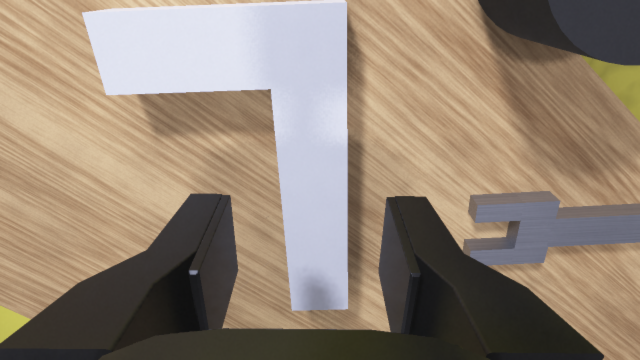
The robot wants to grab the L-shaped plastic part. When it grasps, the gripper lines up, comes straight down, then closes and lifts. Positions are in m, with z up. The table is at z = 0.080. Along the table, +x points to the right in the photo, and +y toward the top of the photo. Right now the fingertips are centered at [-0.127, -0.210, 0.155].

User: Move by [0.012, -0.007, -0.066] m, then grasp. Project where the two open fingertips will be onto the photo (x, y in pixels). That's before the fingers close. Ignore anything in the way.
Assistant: [295, 155] and [385, 156]

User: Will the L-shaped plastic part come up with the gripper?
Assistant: No.

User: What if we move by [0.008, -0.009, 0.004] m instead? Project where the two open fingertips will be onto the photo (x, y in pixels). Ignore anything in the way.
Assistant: [266, 270] and [412, 272]

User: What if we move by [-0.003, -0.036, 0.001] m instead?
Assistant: [236, 333] and [363, 334]

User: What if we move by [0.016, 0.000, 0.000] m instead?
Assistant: [296, 233] and [442, 235]

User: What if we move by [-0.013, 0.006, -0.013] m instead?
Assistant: [195, 189] and [331, 190]
